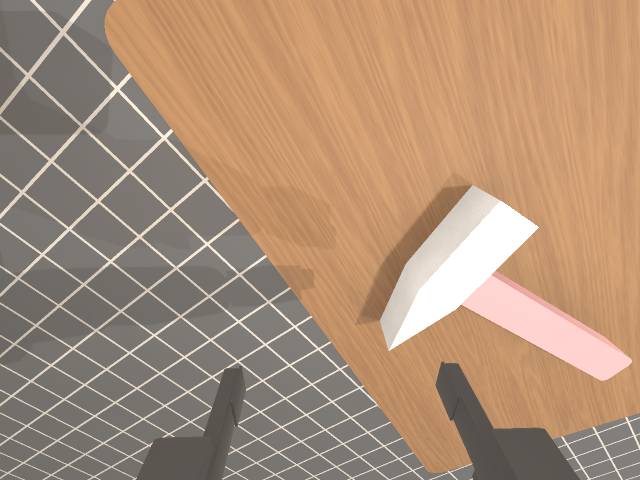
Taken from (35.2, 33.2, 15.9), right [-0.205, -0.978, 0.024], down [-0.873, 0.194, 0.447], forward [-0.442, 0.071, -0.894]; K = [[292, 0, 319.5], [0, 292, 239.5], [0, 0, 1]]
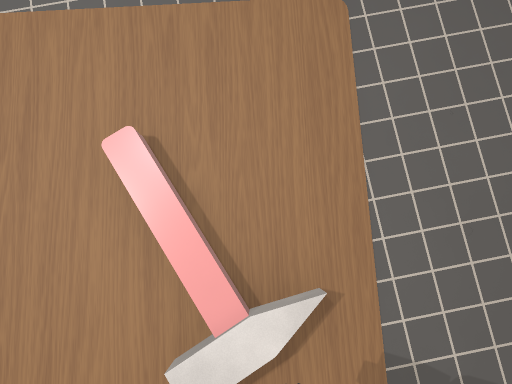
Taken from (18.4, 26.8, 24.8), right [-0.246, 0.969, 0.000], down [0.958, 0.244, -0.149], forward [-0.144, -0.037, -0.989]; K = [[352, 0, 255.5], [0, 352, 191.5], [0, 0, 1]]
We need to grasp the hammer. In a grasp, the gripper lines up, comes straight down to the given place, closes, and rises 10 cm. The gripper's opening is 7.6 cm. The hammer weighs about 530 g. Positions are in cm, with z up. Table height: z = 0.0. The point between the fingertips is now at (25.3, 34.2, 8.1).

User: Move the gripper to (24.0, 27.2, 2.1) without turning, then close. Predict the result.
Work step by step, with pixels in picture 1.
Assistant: Open fingertips: (391, 284) and (521, 281)
Their height above the table: 2.1 cm
Way in: clear.
The fingers overlap it by 0.6 cm from their tips.
Width at the pads: 3.6 cm
Once gripped, the pads press on it about 10° from head-on.
Weight: about 530 g
Center of mass: (457, 269), 1.1 cm horizontally from the middle of where it's gripped
The pads can hold that.
Answer: It's held firmly, and lifts cleanly.
